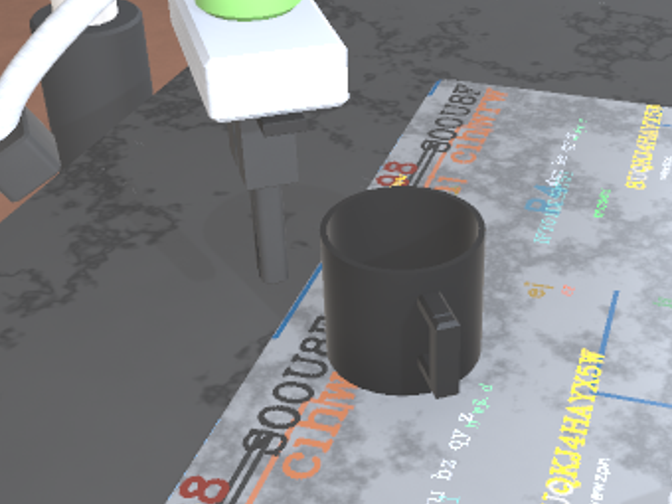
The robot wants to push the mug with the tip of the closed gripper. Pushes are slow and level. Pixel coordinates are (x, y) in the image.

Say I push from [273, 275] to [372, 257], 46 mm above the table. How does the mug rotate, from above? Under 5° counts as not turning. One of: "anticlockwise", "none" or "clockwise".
clockwise
